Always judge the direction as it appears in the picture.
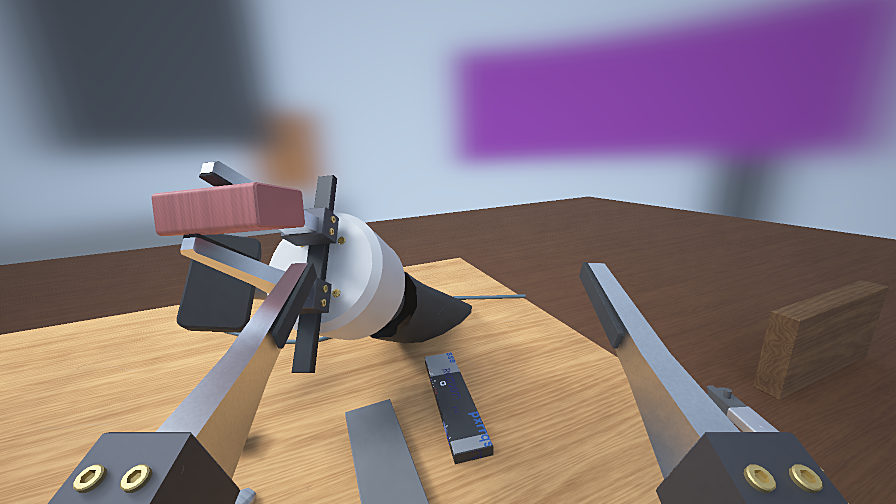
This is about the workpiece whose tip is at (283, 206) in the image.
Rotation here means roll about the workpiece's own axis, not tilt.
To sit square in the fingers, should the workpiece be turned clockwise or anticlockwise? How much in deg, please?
23 degrees clockwise
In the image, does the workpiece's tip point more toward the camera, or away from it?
toward
